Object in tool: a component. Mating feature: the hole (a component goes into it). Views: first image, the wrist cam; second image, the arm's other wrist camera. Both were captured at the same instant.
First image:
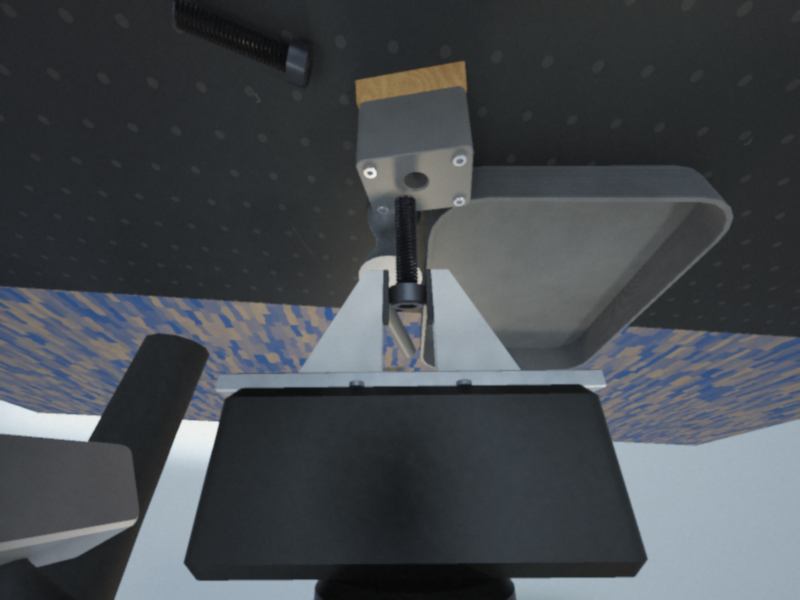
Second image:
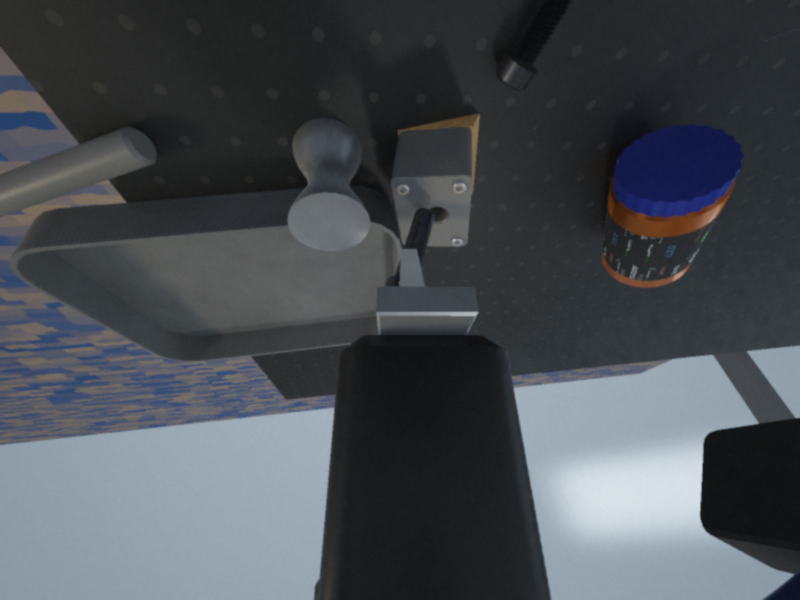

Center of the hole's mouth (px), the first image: (415, 182)
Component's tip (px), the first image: (405, 200)
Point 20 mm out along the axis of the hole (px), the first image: (417, 219)
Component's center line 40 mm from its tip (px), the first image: (407, 285)
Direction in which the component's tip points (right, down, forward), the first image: [-0.02, -0.97, 0.24]
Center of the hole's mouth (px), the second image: (437, 215)
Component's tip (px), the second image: (424, 215)
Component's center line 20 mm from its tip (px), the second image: (415, 247)
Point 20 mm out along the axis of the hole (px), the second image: (434, 247)
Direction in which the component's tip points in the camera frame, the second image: [0.25, -0.85, 0.47]
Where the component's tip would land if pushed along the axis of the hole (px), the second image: (425, 207)
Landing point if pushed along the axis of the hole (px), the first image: (405, 191)

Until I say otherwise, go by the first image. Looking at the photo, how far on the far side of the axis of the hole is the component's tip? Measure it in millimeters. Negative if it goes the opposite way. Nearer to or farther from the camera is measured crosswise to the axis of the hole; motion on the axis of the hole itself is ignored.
+5.9

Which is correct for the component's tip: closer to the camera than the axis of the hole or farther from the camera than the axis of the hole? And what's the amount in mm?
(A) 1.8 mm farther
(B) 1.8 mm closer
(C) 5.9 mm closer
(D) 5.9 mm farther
D

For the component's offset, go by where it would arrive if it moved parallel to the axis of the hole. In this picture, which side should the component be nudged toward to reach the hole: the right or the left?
It should be nudged toward the right.

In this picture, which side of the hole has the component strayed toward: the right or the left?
It has strayed toward the left.

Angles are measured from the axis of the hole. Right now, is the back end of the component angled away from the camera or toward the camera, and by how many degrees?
Away from the camera, 8 degrees

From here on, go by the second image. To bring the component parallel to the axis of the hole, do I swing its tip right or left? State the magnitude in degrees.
Left, 8°

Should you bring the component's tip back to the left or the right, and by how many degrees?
The left, 8°
